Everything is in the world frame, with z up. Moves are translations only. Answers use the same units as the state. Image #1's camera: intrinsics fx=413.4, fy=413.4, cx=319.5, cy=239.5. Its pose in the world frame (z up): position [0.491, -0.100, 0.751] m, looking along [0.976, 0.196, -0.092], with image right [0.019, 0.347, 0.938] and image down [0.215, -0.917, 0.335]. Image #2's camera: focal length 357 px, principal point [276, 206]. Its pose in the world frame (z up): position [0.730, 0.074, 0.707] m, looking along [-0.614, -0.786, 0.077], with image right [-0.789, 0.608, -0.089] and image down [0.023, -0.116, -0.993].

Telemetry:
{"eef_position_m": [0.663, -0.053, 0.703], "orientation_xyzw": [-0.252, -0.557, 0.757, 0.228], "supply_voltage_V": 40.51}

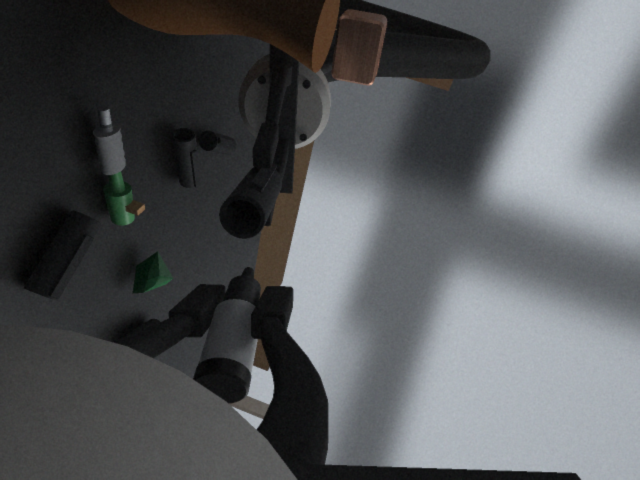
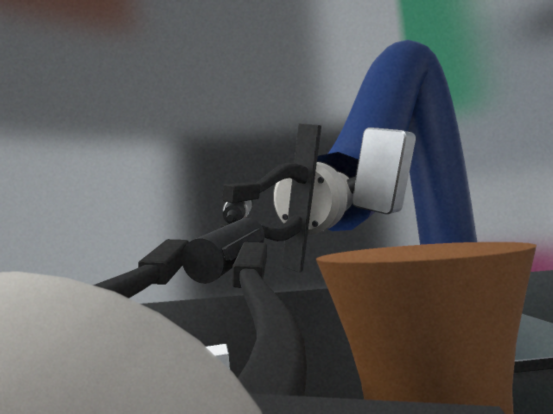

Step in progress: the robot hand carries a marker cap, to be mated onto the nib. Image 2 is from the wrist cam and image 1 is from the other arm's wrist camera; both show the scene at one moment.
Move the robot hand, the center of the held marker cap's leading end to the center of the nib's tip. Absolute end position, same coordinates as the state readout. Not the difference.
[0.662, -0.070, 0.713]

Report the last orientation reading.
[-0.252, -0.557, 0.757, 0.228]
